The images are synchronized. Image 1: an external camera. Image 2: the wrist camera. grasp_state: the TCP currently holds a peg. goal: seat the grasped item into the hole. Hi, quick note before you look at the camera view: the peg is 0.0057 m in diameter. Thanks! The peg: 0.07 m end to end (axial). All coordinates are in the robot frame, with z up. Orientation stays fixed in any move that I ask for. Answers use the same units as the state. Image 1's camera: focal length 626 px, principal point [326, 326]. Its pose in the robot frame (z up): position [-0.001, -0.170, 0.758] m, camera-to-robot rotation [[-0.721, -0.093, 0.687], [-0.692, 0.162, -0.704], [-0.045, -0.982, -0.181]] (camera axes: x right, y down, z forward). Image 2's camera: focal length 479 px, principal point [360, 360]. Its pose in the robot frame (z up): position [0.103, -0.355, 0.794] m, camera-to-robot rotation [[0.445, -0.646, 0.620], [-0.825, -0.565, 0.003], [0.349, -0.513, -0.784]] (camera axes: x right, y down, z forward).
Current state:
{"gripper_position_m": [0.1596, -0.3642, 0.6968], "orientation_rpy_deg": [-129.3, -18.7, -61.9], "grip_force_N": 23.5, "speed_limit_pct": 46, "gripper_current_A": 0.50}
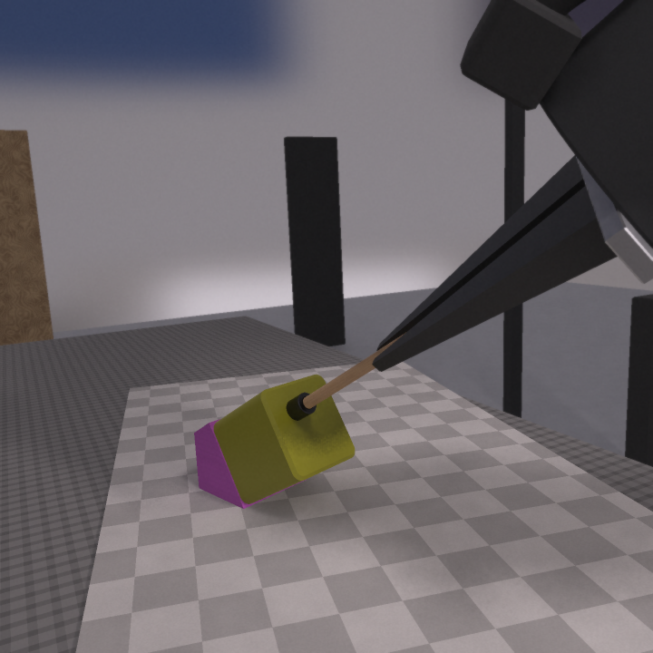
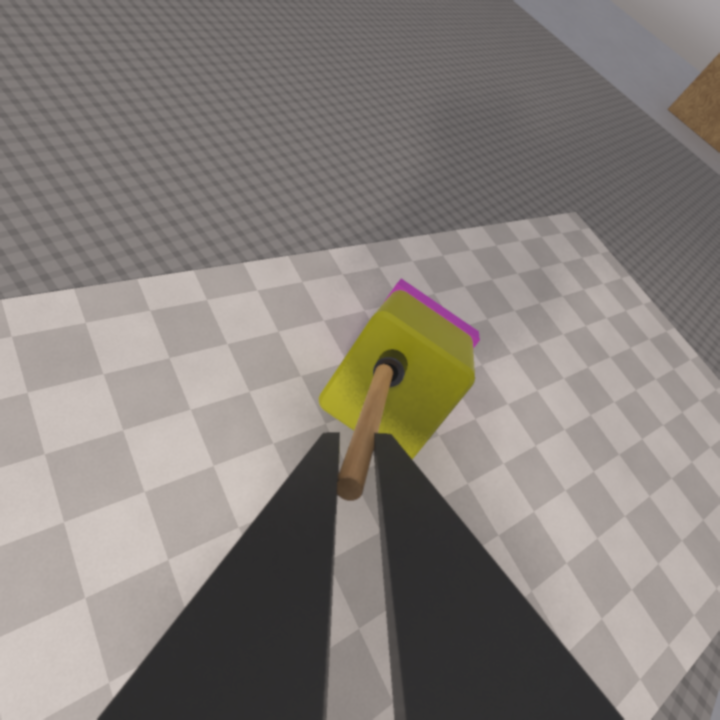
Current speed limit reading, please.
46%
